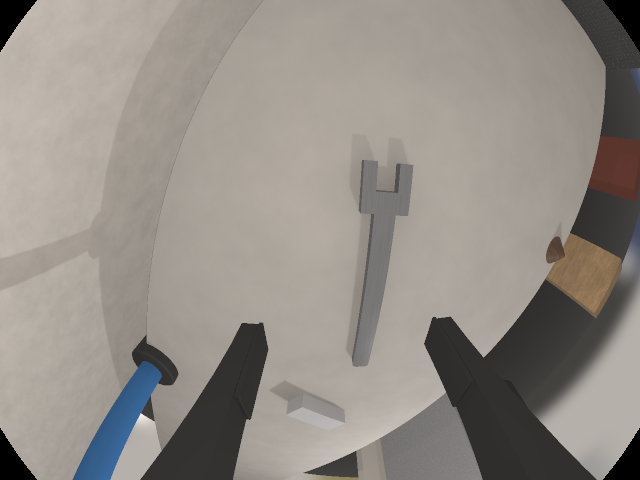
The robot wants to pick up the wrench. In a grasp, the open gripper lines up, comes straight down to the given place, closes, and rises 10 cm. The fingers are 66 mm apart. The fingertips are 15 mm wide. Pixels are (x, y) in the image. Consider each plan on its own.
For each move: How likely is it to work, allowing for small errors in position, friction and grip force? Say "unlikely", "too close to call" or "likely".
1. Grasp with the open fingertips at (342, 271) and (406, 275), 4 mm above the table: likely
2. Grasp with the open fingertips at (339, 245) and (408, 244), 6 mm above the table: likely
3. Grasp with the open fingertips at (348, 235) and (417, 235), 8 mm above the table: too close to call
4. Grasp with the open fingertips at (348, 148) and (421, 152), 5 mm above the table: unlikely
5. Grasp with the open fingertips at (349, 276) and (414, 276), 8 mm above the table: likely
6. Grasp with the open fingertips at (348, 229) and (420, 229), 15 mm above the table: unlikely
